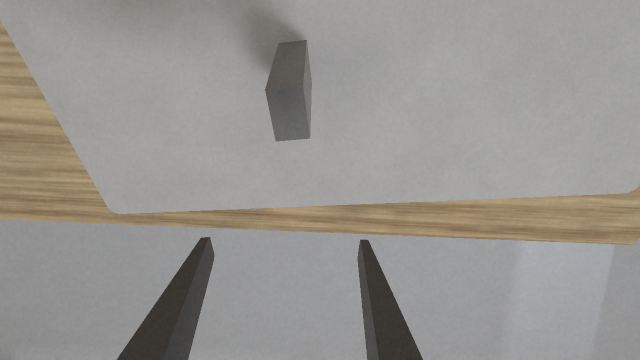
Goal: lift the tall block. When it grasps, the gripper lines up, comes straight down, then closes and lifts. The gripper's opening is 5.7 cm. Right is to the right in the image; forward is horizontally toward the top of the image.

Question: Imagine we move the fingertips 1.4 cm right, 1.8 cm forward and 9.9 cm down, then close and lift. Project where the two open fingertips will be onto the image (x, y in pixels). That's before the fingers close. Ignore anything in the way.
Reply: [270, 94] and [368, 96]

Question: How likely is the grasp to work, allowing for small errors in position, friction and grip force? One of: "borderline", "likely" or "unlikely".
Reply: borderline
